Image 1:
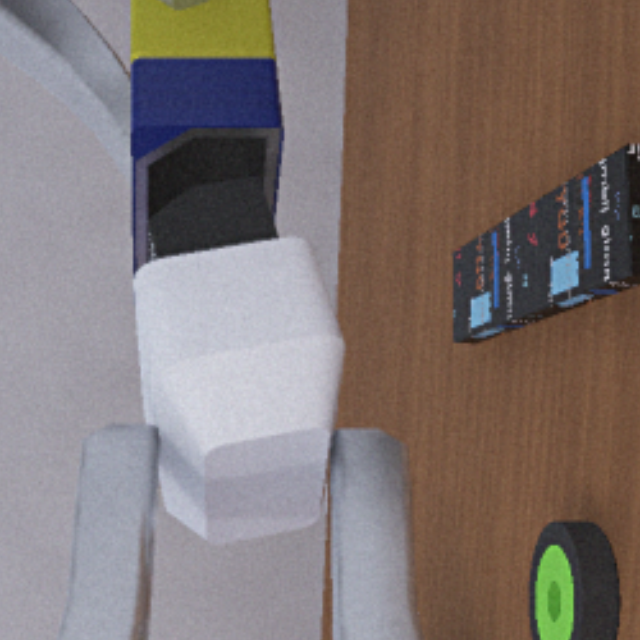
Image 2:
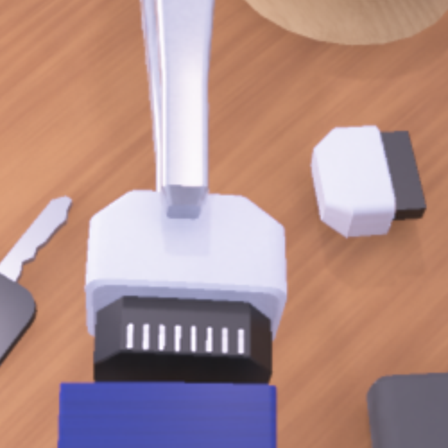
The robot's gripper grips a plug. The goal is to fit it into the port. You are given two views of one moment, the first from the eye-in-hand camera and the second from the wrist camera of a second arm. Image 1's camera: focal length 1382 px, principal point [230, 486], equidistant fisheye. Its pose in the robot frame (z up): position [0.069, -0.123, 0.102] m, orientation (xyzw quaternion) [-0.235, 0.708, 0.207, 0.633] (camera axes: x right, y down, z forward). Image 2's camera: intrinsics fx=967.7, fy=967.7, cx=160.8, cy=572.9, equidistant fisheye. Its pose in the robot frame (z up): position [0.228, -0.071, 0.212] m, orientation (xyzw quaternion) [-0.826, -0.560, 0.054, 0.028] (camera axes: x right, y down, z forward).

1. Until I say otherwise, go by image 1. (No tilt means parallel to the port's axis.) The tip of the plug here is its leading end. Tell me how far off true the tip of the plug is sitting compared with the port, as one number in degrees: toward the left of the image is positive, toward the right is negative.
10°

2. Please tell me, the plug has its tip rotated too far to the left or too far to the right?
Too far to the left.

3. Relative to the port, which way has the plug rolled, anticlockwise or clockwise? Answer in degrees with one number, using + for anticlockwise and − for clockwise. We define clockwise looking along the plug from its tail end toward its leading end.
2

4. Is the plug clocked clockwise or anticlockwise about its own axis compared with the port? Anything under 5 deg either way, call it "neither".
neither

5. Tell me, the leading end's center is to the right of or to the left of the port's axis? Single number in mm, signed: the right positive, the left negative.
-0.2

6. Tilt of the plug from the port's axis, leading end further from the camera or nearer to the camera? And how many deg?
nearer, 1 deg

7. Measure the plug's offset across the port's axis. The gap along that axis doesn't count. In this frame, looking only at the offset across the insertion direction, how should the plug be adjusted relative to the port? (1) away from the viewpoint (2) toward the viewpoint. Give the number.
2

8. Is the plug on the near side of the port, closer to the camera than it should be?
No
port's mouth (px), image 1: [203, 224]
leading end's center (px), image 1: [203, 264]
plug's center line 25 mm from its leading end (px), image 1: [262, 479]
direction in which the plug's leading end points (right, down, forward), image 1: [-0.22, -0.85, 0.49]
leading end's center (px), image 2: [182, 372]
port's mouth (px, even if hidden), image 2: [167, 398]
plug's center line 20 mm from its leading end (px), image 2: [185, 249]
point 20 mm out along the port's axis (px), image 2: [169, 259]
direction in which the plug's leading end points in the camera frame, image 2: [-0.03, 0.96, -0.27]
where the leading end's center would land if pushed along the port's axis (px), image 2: [182, 398]
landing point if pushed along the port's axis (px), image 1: [202, 237]
